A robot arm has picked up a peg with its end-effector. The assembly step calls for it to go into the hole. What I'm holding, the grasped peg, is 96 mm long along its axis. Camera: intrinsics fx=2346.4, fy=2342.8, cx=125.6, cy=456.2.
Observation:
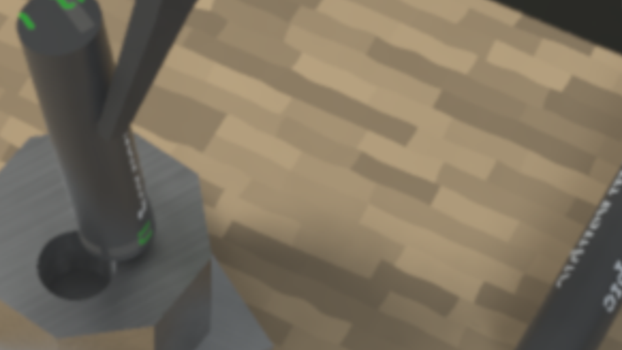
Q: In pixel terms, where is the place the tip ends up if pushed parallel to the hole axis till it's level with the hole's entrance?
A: (118, 232)
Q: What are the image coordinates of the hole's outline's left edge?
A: (36, 268)
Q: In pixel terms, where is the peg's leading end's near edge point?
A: (120, 260)
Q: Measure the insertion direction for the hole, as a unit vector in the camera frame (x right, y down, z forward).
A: [0.03, 0.39, 0.92]
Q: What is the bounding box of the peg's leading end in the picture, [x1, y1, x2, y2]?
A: [80, 197, 155, 261]
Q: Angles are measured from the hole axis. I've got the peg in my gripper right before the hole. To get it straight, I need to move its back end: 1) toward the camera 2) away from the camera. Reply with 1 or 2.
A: 1
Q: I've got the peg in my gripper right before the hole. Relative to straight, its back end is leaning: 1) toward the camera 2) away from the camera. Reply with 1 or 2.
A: 2
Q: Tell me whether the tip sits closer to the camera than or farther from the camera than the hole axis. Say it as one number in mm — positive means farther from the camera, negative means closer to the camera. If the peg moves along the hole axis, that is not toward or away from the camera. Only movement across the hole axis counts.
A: 9.8
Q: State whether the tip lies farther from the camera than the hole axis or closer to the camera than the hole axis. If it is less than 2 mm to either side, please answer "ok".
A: farther
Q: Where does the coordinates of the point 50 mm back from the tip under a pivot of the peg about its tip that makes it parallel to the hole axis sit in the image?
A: (112, 143)
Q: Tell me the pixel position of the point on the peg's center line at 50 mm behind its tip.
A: (89, 127)
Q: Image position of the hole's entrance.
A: (76, 265)
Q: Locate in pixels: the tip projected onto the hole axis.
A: (75, 262)
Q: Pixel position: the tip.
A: (118, 229)
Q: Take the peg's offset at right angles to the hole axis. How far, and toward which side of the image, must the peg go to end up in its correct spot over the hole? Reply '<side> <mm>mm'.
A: left 13.2mm
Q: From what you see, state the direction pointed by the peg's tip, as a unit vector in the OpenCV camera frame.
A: [0.16, 0.48, 0.86]
